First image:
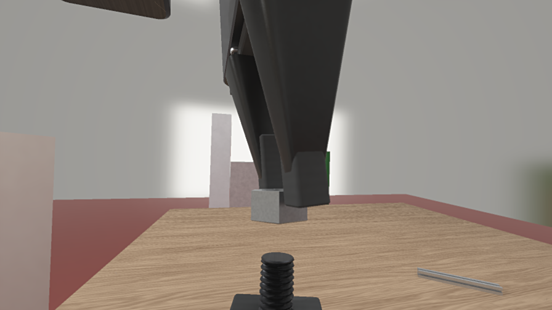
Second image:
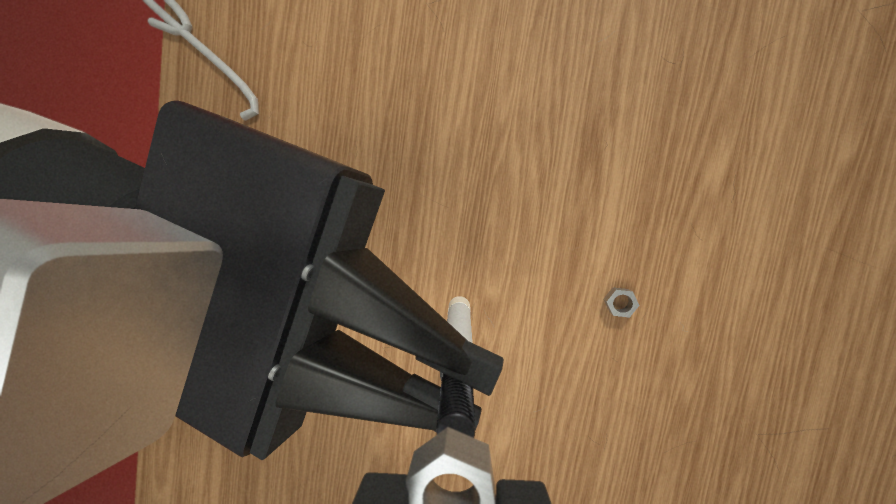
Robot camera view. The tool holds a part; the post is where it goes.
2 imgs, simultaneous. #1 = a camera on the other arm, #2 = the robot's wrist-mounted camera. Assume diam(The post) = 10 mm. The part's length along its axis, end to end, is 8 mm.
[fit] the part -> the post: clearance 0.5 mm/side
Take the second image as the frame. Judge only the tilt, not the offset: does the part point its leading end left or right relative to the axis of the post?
Right
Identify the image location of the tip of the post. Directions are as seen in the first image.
(277, 256)
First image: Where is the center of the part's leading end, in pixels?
(279, 218)
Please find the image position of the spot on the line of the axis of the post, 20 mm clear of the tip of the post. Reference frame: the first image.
(279, 187)
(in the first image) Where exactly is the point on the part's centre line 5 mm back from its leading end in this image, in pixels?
(279, 201)
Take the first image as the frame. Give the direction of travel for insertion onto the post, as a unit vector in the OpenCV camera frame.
[-0.04, 0.98, -0.20]
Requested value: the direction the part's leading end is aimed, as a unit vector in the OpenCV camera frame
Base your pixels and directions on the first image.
[0.00, 0.99, -0.14]
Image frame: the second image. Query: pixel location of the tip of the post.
(455, 432)
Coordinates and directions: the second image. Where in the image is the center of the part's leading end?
(454, 467)
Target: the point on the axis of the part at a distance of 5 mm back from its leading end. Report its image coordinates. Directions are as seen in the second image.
(452, 486)
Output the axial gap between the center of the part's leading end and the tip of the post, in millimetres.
10.8 mm
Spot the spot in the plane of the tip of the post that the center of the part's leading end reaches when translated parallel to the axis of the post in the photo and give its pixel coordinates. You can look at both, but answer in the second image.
(455, 432)
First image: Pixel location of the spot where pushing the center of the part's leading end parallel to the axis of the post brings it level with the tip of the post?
(278, 256)
